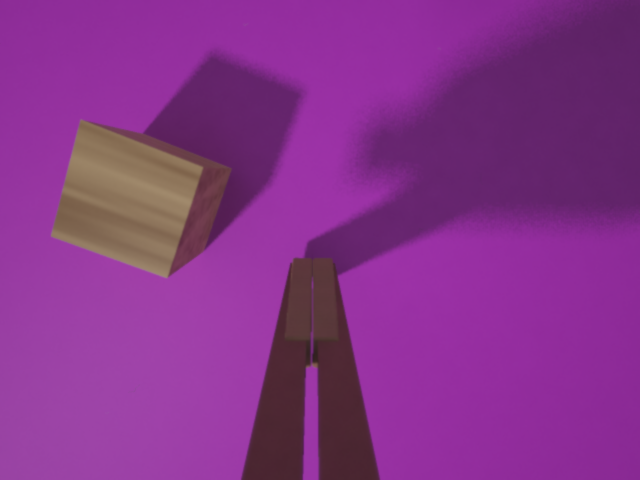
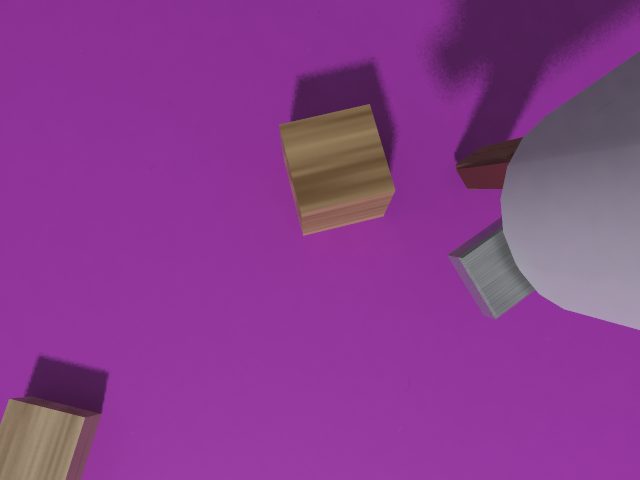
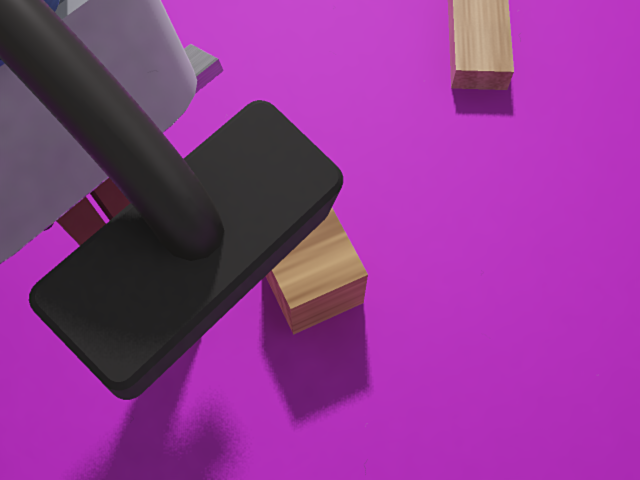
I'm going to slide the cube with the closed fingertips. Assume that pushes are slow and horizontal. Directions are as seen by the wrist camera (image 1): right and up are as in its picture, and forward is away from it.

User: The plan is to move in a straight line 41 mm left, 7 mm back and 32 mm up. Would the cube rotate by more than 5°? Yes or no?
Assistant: Yes

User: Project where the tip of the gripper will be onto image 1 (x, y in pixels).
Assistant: (190, 175)

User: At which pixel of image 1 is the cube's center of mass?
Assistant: (153, 197)

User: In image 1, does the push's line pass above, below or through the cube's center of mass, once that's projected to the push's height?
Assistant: Above it
